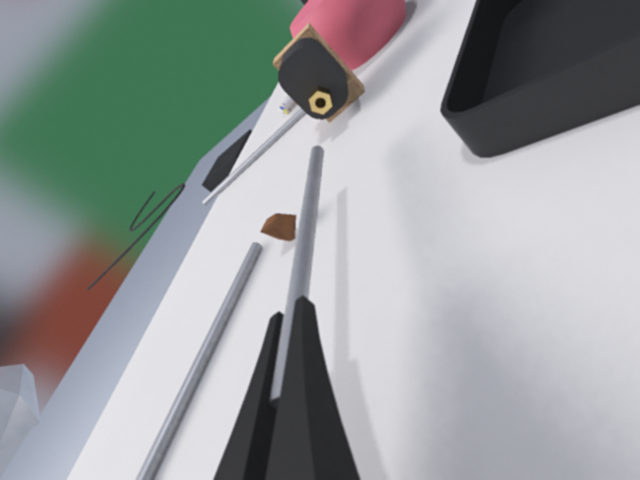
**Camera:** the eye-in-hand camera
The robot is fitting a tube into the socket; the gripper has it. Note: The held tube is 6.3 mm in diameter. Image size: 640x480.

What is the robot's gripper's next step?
Tilt the tube's rear end 2° right, pivoting on its tip. Then push it straight in.
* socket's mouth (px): [320, 103]
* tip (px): [317, 151]
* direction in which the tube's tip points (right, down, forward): [0.05, -0.60, 0.80]
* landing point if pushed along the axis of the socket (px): [319, 102]
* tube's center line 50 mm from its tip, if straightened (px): [314, 211]
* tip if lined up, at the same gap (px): [318, 152]
